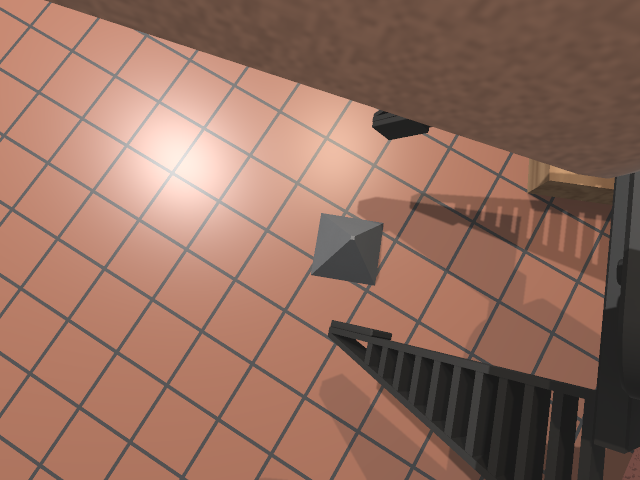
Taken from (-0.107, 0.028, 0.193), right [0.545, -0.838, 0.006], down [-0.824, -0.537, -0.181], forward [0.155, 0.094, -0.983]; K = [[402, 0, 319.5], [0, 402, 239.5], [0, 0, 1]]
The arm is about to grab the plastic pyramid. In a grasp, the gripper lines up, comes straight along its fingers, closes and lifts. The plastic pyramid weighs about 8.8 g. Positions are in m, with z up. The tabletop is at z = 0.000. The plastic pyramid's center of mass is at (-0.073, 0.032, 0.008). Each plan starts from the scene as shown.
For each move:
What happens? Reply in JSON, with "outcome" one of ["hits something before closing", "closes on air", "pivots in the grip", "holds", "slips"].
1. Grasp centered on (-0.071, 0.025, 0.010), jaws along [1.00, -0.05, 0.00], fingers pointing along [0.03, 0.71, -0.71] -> {"outcome": "slips"}
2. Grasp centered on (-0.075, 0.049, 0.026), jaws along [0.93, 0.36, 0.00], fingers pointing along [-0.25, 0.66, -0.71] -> {"outcome": "closes on air"}
